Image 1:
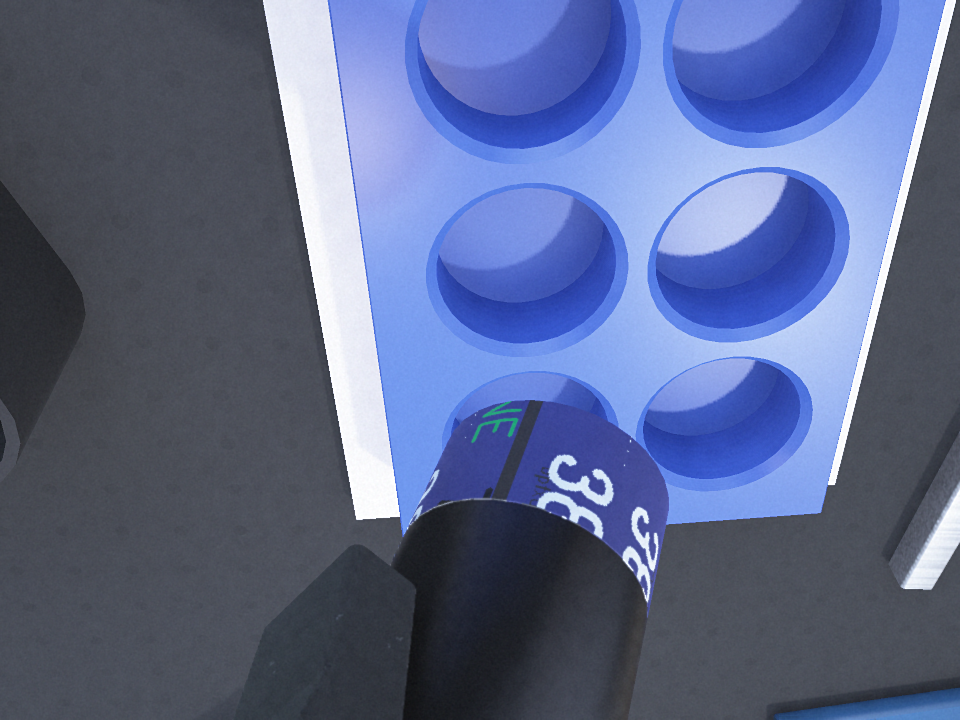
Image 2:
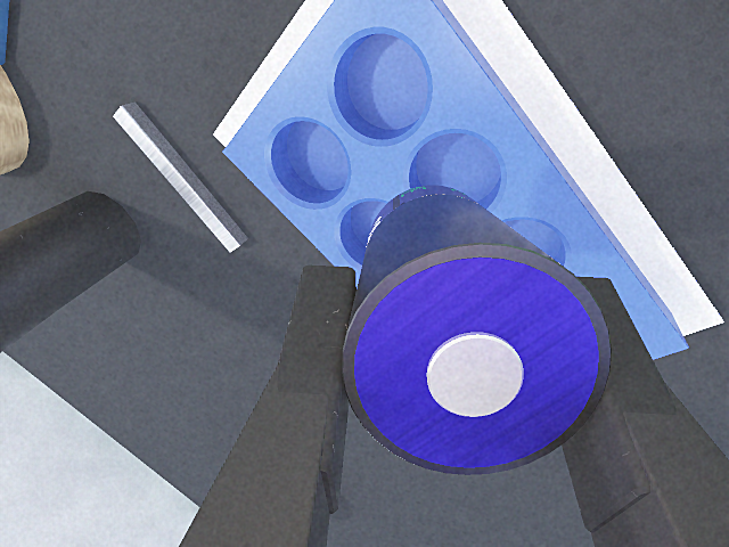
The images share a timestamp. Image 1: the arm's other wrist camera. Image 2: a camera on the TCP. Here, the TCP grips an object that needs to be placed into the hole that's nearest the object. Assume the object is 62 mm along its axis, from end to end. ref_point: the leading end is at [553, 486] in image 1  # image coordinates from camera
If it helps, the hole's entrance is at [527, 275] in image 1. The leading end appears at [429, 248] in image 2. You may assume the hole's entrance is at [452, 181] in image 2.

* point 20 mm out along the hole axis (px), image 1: [538, 336]
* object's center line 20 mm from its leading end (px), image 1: [516, 597]
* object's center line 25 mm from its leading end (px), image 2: [440, 278]
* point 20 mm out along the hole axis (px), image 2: [445, 202]
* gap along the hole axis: 55 mm
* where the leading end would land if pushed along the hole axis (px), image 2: [453, 176]
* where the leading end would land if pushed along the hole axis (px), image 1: [519, 282]

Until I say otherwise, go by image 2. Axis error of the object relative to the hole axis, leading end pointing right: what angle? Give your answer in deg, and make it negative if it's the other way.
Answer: -10

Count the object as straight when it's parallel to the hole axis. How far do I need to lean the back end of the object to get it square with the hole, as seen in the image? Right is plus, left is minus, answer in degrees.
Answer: -10°

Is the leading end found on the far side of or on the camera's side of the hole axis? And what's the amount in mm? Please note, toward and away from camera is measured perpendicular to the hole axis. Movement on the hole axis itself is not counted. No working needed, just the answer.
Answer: 2 mm to the camera's side

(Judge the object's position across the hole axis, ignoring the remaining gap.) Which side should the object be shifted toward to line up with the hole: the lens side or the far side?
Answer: the far side

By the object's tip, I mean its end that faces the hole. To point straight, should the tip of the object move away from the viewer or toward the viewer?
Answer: toward

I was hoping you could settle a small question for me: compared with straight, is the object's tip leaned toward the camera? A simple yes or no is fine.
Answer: No
